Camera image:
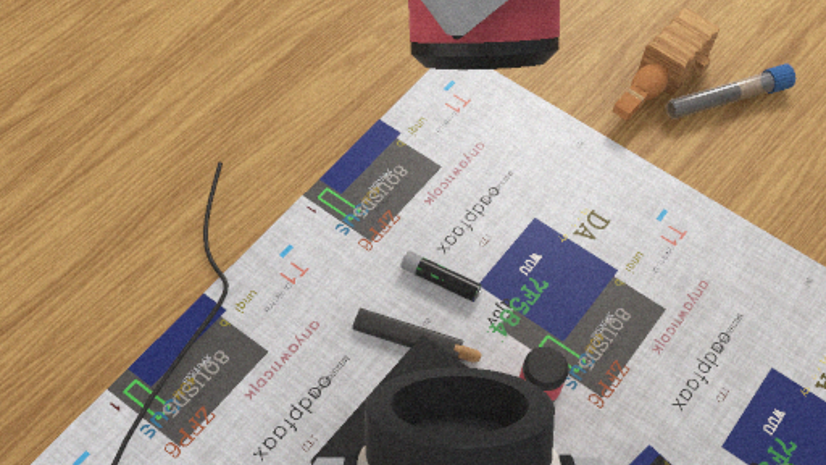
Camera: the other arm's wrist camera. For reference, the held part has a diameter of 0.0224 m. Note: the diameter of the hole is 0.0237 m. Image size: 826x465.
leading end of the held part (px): [484, 64]
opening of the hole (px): [459, 402]
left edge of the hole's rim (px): [391, 401]
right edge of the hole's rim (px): [528, 404]
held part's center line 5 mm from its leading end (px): [484, 30]
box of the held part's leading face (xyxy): [424, 59, 545, 69]
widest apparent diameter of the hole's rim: 138 px
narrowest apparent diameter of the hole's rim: 57 px
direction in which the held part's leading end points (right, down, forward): [0.03, 0.95, 0.32]
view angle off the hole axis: 66°
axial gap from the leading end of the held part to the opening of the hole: 56.6 mm
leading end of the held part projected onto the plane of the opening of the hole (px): [477, 405]

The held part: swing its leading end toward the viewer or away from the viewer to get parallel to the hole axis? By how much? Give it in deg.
0°

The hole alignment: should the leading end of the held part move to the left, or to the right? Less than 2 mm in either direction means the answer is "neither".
left

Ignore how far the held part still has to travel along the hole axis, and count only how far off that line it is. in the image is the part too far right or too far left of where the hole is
too far right

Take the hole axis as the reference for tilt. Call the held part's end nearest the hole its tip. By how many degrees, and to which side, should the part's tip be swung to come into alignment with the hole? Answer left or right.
2 degrees, left

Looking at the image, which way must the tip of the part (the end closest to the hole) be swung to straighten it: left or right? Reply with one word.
left

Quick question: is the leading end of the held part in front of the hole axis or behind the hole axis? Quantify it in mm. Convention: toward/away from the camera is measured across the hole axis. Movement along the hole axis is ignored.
0.8 mm in front

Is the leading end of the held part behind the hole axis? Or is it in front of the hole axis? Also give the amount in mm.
0.8 mm in front
